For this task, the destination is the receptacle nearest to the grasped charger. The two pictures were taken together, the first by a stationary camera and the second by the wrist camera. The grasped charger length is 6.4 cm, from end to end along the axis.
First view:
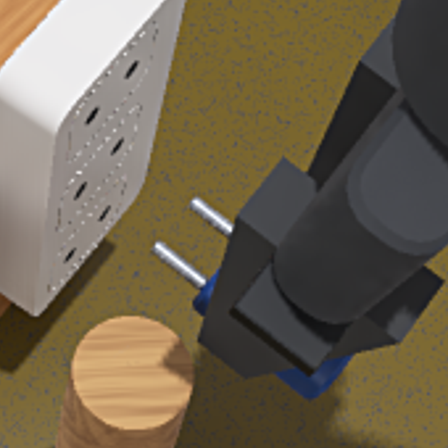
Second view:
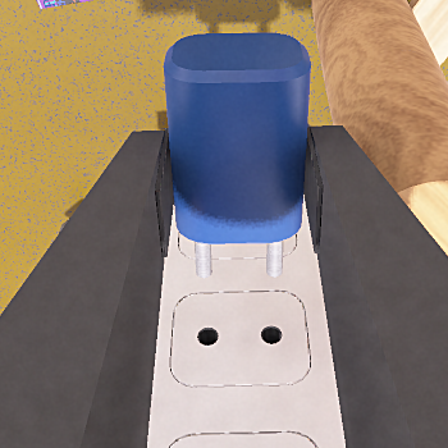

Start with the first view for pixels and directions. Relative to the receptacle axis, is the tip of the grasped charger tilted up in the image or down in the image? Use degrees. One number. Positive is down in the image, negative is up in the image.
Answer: -4

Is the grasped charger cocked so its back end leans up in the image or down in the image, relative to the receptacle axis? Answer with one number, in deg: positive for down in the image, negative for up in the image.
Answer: 4

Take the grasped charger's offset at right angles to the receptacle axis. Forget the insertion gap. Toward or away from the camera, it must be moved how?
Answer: Toward the camera

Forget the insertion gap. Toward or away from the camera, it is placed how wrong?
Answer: Too far away from the camera

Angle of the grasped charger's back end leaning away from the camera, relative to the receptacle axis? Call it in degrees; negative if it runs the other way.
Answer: 7

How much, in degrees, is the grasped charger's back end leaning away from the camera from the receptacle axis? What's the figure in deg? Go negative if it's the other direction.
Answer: 7
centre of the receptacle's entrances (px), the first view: (98, 169)
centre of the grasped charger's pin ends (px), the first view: (173, 222)
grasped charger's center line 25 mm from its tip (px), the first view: (239, 275)
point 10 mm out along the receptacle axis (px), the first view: (125, 187)
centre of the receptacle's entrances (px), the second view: (239, 335)
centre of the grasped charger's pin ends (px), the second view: (239, 273)
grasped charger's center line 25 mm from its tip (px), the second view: (238, 198)
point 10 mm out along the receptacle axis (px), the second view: (239, 315)
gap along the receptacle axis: 2.8 cm
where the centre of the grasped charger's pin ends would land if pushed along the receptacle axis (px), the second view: (241, 332)
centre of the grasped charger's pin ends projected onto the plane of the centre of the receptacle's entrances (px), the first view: (97, 172)

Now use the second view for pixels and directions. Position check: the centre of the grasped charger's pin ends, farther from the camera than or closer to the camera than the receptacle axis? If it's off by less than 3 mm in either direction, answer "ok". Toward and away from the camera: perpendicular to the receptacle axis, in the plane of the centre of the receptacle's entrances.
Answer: ok

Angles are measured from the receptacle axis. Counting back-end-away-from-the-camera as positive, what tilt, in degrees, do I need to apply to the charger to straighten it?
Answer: -9 degrees
